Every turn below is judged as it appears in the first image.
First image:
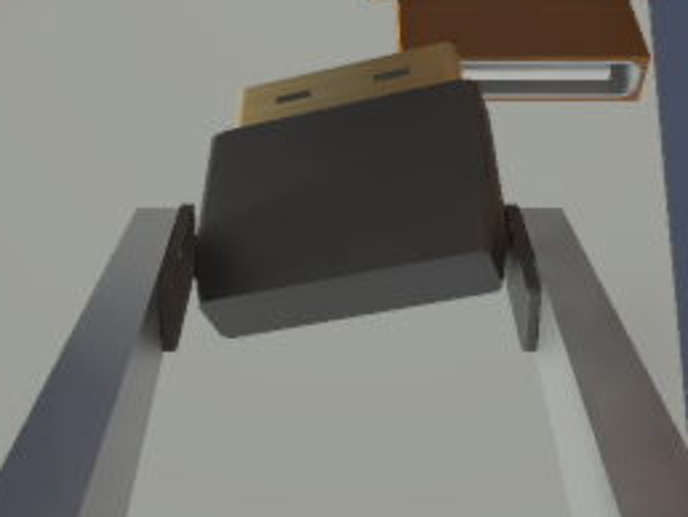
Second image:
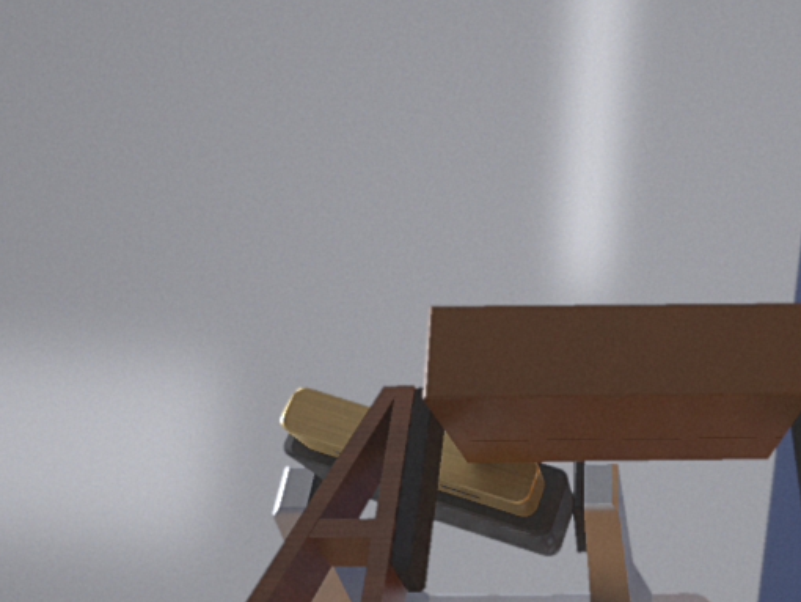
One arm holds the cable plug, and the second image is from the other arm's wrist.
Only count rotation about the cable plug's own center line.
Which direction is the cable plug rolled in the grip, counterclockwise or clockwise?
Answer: Counterclockwise
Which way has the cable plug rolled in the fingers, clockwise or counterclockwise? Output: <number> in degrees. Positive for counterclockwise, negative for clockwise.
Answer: 18
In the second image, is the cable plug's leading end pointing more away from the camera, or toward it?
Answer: Toward
